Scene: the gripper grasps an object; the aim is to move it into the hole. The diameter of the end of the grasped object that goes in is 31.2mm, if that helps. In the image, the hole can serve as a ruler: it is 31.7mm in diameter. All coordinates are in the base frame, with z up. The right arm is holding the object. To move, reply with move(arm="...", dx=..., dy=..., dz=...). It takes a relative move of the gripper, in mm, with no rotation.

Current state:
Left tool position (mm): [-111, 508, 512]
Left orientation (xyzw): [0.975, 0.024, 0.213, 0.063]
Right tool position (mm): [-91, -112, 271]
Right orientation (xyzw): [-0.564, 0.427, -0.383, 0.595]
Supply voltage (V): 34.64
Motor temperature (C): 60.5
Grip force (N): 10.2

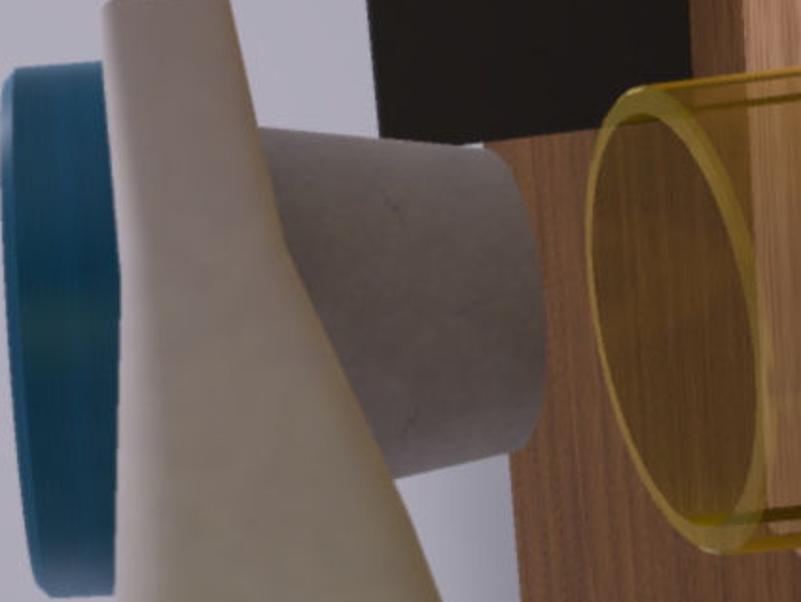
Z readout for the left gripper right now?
512 mm

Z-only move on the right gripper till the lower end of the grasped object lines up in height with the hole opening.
move(arm="right", dx=0, dy=0, dz=-11)
